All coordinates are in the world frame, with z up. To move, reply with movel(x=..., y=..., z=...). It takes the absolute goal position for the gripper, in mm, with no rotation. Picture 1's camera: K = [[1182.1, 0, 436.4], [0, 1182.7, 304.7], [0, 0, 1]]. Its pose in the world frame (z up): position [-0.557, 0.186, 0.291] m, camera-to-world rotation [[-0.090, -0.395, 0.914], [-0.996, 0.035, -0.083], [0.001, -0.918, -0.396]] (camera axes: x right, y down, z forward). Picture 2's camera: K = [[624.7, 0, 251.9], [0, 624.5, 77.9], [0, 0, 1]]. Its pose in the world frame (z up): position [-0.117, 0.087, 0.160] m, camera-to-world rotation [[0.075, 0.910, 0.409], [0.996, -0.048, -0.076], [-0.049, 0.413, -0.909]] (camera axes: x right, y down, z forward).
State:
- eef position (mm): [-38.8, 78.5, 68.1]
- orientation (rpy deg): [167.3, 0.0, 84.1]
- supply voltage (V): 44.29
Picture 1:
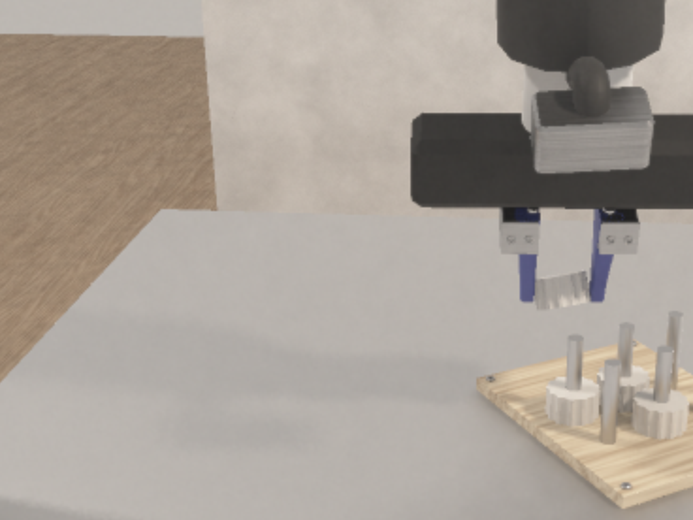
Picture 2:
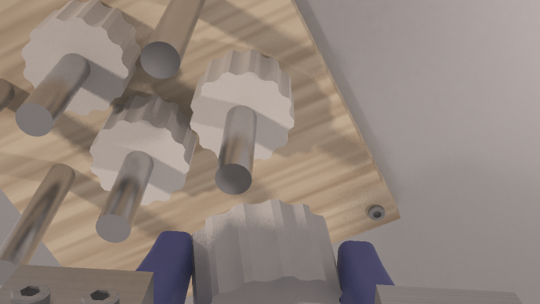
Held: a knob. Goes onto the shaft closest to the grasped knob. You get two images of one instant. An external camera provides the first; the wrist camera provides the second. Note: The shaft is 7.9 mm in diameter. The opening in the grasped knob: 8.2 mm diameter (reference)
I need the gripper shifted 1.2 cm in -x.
movel(x=-50.8, y=78.5, z=68.1)
